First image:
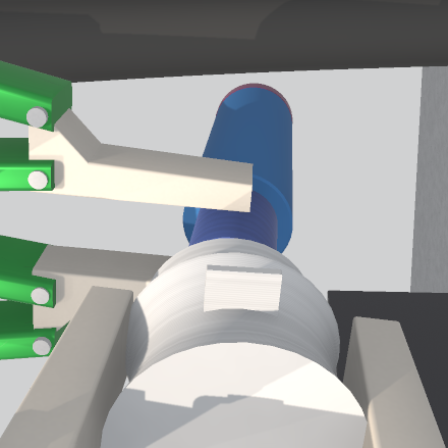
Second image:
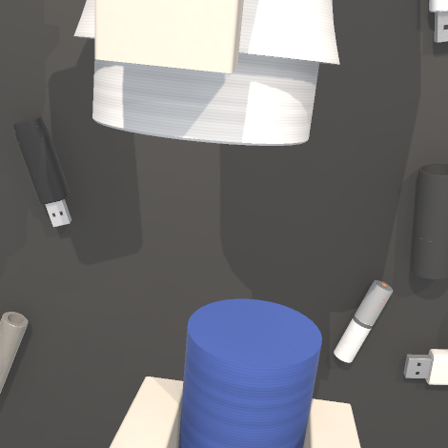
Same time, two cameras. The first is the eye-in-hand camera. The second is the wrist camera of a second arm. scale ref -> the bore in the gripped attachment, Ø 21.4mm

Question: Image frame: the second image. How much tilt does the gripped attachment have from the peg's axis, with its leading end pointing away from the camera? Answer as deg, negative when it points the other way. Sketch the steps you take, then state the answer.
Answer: If it were straight, the gripped attachment would be seen about 78° from end-on
It's seen about 84° from end-on
Its back end leans 84 - 78 = 6° farther from the camera, so its leading end points closer to the camera
=> -6
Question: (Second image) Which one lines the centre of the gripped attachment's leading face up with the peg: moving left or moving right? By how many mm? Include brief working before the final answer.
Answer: Leading end at (201, 128), peg at (254, 329)
Gap along the axis ≈ 29.6 mm
Pushed straight on, it lands at (187, 315)
Its miss has a component of 68.2 px left
Scale that way ≈ 6.4 px/mm
Offset = 68.2 / 6.4 = 10.7 mm
=> 10.7 mm right
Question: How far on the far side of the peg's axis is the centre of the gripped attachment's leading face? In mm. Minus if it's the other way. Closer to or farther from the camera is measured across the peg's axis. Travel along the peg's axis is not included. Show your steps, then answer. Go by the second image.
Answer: The second image: leading end at (201, 128), peg at (254, 329)
The first image: leading end at (228, 313), peg at (228, 279)
Let g be the gap along the axis, d the offset away from the second image's camera, and s the offset to the right in the second image
s ≈ -10.7 mm
In the second image it looks 26.6 mm out along the axis: 0.87 g + 0.49 d + 0.03 s = 26.6
In the first image it looks 1.0 mm across the axis (right is positive): 0.99 d + 0.13 s = 1.0
Solving: g = 29.6 mm, d = 2.4 mm
=> 2.4
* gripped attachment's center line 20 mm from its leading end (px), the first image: (232, 390)
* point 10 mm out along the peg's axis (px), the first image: (223, 304)
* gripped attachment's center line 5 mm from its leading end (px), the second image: (204, 91)
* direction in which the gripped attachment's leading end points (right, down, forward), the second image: [-0.10, 0.94, 0.32]
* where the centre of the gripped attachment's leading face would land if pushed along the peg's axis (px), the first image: (239, 236)
